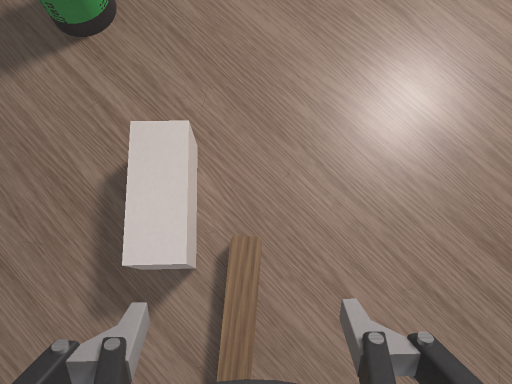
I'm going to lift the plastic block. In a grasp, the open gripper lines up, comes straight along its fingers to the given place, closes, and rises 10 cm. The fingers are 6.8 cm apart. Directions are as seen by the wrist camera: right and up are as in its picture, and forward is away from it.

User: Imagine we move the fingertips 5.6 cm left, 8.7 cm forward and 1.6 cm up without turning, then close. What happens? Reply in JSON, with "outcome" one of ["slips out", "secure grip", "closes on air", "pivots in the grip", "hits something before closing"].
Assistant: {"outcome": "secure grip"}
